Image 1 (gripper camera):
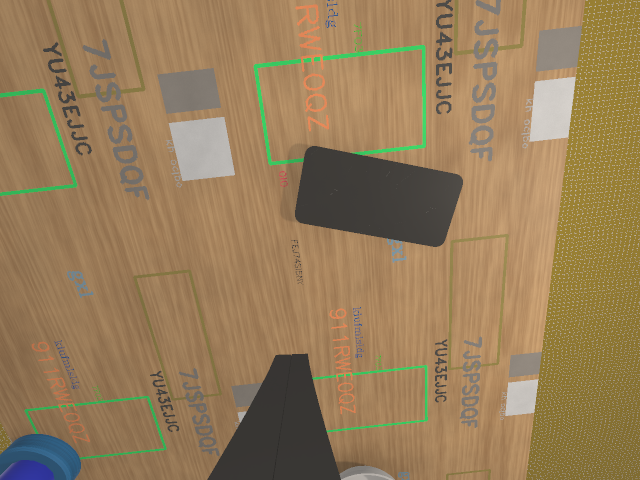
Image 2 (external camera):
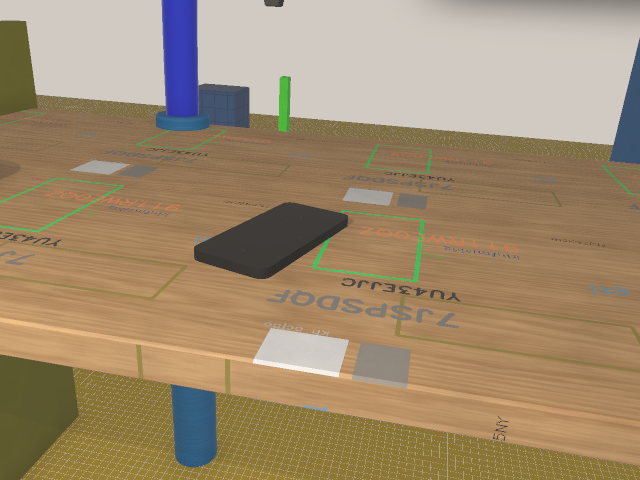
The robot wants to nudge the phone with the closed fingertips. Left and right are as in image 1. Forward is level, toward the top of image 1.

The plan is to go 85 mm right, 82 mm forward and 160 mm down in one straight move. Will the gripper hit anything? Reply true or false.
false
